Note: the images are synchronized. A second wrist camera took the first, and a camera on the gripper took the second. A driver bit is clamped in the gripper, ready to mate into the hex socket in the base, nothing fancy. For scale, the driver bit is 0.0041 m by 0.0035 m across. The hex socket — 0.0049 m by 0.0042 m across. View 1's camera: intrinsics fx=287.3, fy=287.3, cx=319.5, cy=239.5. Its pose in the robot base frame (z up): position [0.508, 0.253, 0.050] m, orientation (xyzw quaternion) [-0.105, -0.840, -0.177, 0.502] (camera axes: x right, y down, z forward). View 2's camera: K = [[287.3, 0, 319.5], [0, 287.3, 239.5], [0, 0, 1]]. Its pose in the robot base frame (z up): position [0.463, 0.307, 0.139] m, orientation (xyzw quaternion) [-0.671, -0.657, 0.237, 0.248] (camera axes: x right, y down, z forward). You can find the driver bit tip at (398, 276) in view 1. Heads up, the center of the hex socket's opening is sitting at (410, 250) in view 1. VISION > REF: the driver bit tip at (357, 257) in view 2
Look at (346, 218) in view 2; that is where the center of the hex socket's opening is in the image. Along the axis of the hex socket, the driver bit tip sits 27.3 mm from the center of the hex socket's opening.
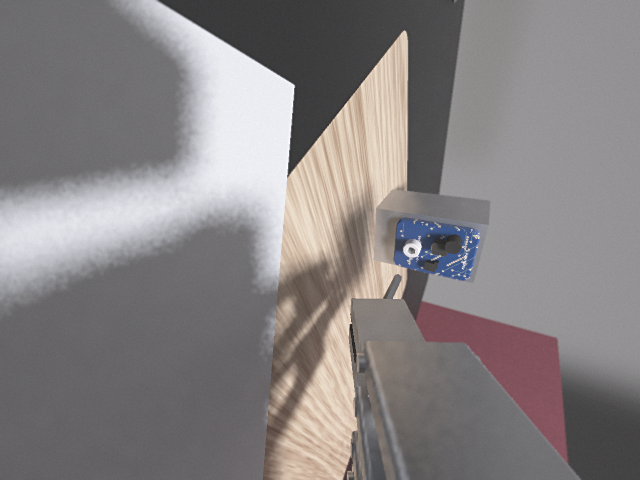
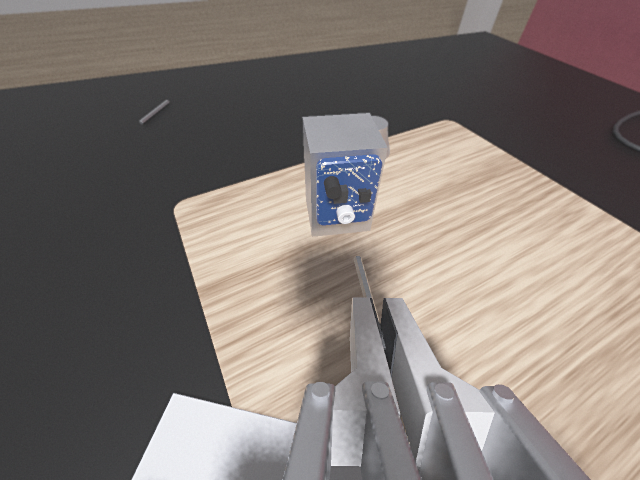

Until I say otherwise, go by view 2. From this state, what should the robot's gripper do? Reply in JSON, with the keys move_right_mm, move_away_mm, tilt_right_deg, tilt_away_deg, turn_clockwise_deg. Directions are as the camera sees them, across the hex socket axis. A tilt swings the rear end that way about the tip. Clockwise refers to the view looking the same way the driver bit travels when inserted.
{"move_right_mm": 0.2, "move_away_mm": 0.1, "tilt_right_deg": 0, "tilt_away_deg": 0, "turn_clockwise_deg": 0}
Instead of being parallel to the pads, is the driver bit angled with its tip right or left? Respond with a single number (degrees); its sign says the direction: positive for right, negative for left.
-8
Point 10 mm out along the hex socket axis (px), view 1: (406, 259)
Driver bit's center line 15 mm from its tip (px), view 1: (389, 294)
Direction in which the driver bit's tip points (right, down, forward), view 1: [0.47, -0.45, 0.76]
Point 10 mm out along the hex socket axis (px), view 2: (350, 231)
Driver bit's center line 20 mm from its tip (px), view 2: (367, 293)
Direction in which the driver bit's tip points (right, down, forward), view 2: [-0.13, -0.76, 0.64]
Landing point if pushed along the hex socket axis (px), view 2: (346, 218)
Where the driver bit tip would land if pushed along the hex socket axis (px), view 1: (410, 250)
